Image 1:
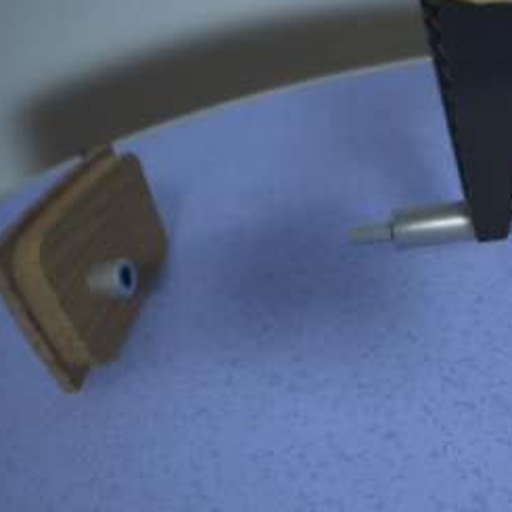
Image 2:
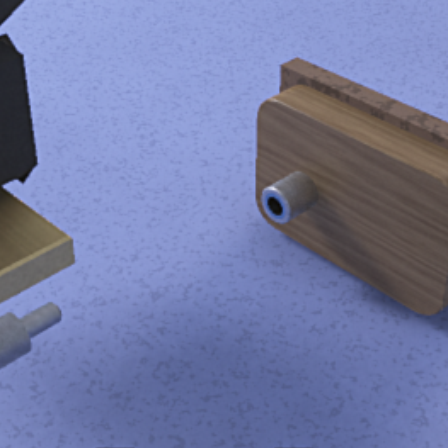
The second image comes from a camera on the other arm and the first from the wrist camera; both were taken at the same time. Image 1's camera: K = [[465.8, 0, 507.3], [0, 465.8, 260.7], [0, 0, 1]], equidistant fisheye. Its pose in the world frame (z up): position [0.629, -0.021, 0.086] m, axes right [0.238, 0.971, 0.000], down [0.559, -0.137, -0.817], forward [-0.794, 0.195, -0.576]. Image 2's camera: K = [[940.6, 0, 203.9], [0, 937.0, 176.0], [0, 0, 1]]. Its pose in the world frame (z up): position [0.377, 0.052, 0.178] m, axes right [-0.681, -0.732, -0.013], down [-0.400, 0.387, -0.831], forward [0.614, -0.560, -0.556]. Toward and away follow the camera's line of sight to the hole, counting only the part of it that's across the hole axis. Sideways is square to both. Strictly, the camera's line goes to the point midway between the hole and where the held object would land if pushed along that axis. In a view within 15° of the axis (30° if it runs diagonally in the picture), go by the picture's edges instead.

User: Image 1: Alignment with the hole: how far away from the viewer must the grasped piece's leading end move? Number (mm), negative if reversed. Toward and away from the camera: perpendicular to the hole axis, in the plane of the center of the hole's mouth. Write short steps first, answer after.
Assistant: Image 1: leading end at x=351, y=236, hole at x=126, y=276
Image 2: leading end at x=57, y=310, hole at x=275, y=206
Let g be the gap along the axis, d the offset away from image 1's camera, and s the offset downward in image 1
s ≈ -1.3 mm
In image 1 it looks 56.3 mm out along the axis: 0.81 g + 0.58 d = 56.3
In image 2 it looks -4.8 mm across the axis (down is positive): 0.98 d + 0.22 s = -4.8
Solving: g = 72.8 mm, d = -4.6 mm
Answer: 4.6
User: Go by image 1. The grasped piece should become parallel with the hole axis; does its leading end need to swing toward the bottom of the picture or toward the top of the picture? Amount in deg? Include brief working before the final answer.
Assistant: Leading end at x=351, y=236
20 mm back along its center line: x=428, y=225
If it were straight, that would be at x=428, y=225
The difference has a component of 0.0 px toward the bottom of the picture
At about 3.93 px/mm, that's 0.0 / 3.93 = 0.0 mm
Its tail end leans asin(0.0 / 20) = 0° that way
Answer: 0°
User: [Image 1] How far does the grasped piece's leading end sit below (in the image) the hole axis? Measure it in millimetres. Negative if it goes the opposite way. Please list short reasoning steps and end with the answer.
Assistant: Leading end at x=351, y=236, hole at x=126, y=276
Gap along the axis ≈ 72.4 mm
Pushed straight in, it lands at x=117, y=273
Its miss has a component of 4.6 px toward the top of the picture
Scale that way ≈ 3.49 px/mm
Offset = 4.6 / 3.49 = 1.3 mm
Answer: -1.3
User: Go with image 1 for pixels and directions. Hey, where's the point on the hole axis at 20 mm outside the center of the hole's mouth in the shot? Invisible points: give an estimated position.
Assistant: x=180, y=267
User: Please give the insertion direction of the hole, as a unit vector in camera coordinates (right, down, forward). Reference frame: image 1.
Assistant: [-0.97, 0.14, -0.19]
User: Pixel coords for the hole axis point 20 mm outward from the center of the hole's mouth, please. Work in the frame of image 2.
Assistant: x=224, y=235
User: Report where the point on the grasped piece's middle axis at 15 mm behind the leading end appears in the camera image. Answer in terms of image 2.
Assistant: x=3, y=340
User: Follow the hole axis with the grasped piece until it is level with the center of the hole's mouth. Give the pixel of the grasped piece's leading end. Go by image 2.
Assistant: x=267, y=191
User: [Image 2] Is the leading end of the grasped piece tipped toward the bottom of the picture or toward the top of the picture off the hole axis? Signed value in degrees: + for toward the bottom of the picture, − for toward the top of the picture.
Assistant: 0
